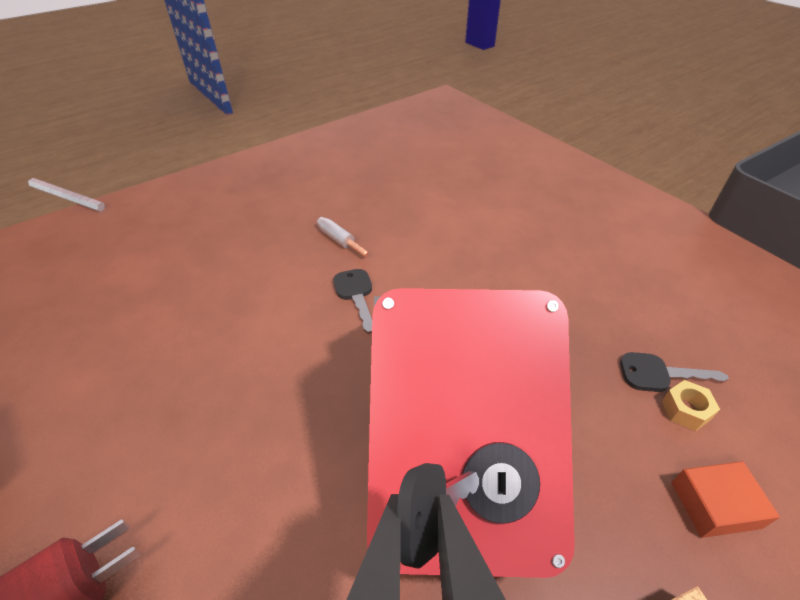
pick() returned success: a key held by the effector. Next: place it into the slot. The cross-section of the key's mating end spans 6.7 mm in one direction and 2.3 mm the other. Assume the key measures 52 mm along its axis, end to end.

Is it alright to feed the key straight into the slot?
No. Tilt the key's tail end 26° to the right, pivoting on its tip. Move the key 8.9 mm to the right and 1.3 mm toward the bottom of the picture. Then guide it straight in.
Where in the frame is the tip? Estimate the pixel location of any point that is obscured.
(475, 480)
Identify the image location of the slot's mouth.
(501, 483)
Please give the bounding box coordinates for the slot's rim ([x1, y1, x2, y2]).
[497, 471, 506, 494]
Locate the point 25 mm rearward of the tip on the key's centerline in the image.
(447, 498)
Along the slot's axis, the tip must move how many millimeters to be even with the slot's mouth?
2.5 mm
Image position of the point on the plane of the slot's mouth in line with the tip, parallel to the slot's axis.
(474, 478)
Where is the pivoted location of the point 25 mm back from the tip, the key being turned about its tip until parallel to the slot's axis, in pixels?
(488, 502)
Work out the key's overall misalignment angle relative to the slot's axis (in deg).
26
